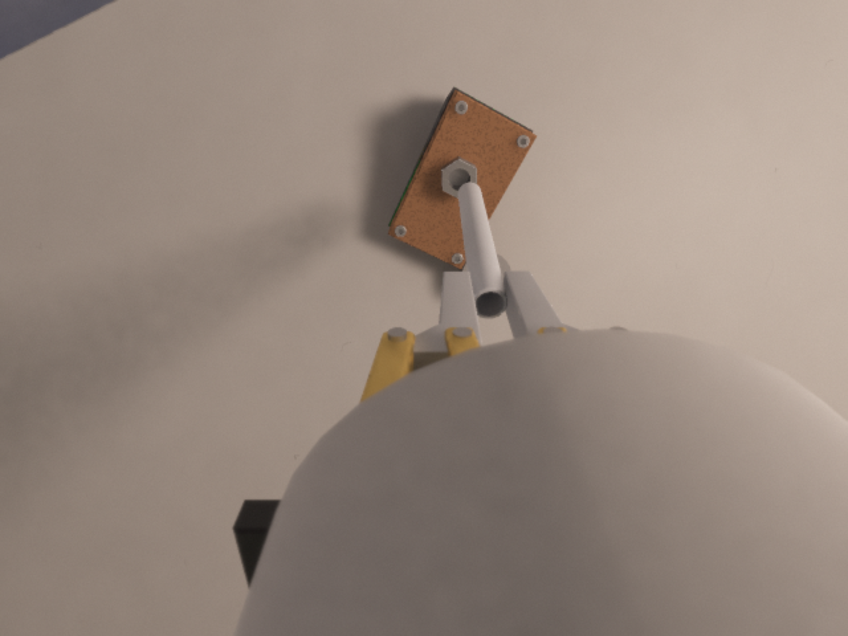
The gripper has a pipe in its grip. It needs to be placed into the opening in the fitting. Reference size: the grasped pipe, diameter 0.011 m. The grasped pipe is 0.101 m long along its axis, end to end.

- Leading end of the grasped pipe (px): (469, 193)
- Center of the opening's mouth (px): (459, 179)
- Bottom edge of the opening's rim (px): (459, 190)
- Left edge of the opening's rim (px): (448, 179)
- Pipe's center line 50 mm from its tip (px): (477, 236)
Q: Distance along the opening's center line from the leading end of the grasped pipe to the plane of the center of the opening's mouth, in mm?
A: Can't tell exactly when looking along the axis: about 20 to 48 mm. A side view would settle it.
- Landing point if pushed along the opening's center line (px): (466, 182)
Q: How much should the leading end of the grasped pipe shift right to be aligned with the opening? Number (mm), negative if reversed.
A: -3
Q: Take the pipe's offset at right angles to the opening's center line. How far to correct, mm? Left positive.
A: 3 mm
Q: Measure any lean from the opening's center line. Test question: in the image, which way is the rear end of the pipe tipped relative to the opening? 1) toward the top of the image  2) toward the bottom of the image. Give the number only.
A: 2
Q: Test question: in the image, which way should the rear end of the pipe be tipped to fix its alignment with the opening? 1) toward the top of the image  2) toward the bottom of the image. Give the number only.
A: 1
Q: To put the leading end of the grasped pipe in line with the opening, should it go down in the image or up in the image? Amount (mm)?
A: Up, 1 mm
